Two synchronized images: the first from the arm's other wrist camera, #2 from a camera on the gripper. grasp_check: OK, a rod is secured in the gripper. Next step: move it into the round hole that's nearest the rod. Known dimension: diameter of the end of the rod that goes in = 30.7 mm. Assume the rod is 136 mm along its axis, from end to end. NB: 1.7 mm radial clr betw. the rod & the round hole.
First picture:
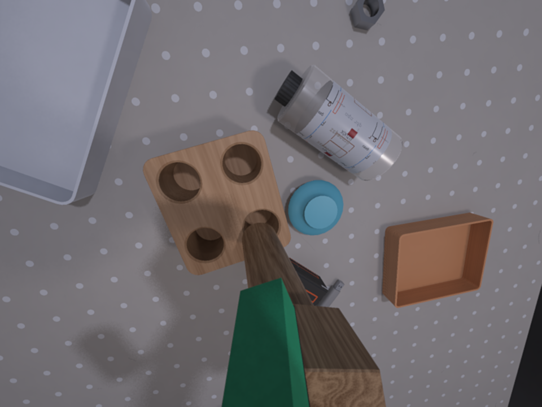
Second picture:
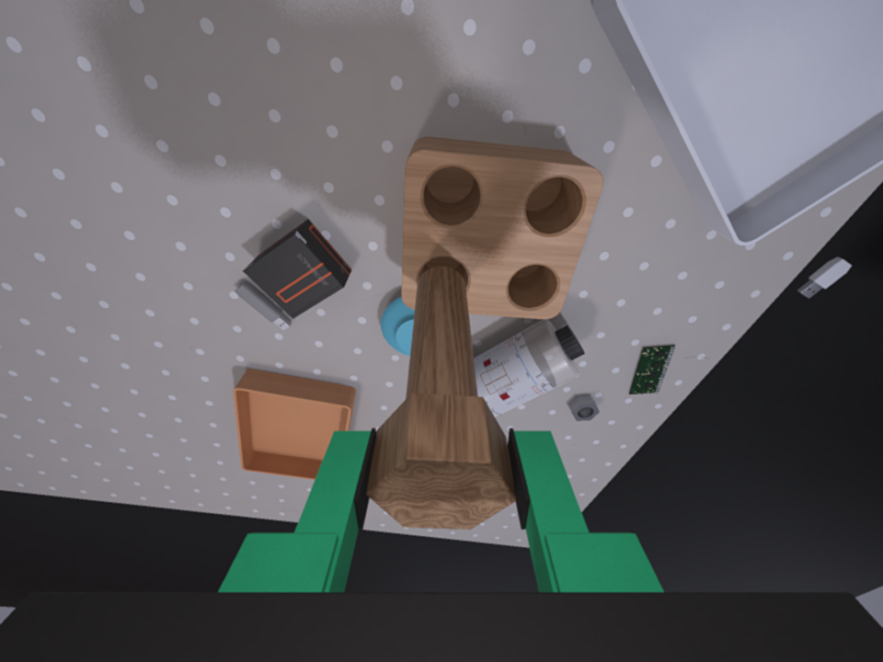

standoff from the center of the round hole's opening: 19.2 mm
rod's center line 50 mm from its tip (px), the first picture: (269, 270)
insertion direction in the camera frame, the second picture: [-0.01, -0.58, 0.81]
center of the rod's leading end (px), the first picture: (259, 239)
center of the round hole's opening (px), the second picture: (443, 281)
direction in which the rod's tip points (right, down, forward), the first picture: [-0.19, -0.26, 0.95]
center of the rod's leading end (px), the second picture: (441, 288)
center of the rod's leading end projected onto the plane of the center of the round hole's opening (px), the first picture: (257, 230)
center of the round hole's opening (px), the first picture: (261, 227)
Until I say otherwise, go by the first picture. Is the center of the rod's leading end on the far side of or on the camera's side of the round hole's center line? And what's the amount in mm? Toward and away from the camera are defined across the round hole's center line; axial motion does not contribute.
far side, 2.1 mm
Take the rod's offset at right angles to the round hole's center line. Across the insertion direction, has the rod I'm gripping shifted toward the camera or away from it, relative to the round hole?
It has shifted away from the camera.
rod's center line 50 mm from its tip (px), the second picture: (441, 337)
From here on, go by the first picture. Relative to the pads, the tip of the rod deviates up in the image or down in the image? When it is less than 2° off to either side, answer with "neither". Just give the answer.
neither
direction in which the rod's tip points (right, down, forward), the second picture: [-0.01, -0.60, 0.80]
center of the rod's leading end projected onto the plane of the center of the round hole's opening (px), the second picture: (441, 274)
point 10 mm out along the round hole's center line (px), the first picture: (263, 231)
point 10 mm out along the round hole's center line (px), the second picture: (443, 288)
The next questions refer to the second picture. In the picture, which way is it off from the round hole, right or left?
left
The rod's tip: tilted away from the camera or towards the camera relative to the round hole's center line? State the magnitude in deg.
towards, 1.5°
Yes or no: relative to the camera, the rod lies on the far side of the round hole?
No
